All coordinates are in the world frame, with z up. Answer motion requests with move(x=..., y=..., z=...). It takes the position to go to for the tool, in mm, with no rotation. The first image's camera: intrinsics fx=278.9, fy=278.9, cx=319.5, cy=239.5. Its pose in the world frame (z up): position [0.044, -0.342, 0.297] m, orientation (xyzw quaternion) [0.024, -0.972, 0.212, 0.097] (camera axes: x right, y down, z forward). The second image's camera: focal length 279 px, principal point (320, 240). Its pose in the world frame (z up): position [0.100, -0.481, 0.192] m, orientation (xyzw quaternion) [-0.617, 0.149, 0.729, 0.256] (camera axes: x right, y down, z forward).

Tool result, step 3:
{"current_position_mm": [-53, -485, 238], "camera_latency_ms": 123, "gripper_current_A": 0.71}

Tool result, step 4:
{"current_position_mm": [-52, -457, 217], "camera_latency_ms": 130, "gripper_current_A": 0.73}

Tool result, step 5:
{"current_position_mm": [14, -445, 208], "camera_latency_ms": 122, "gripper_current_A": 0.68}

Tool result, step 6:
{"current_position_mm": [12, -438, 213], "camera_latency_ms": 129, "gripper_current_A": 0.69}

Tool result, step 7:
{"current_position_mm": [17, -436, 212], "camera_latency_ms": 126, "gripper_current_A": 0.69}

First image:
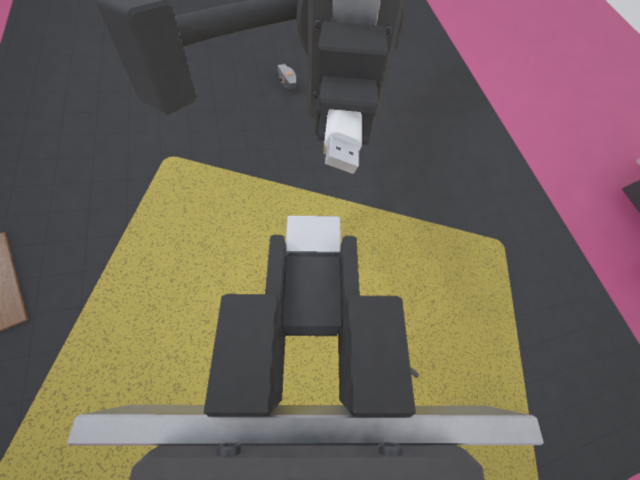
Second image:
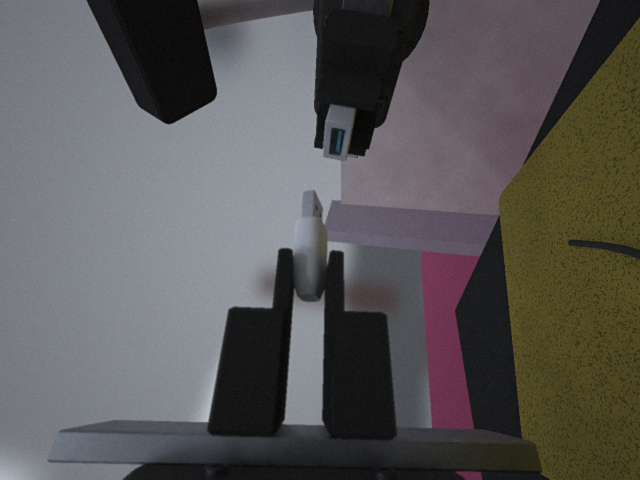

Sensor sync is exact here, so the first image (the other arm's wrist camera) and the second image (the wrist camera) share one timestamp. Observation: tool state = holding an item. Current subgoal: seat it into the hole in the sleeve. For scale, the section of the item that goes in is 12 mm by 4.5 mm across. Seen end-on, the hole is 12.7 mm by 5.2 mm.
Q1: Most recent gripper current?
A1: 0.69 A

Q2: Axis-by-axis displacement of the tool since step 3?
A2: [70, 49, -26]

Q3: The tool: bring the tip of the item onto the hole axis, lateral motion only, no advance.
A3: move(x=26, y=-436, z=206)
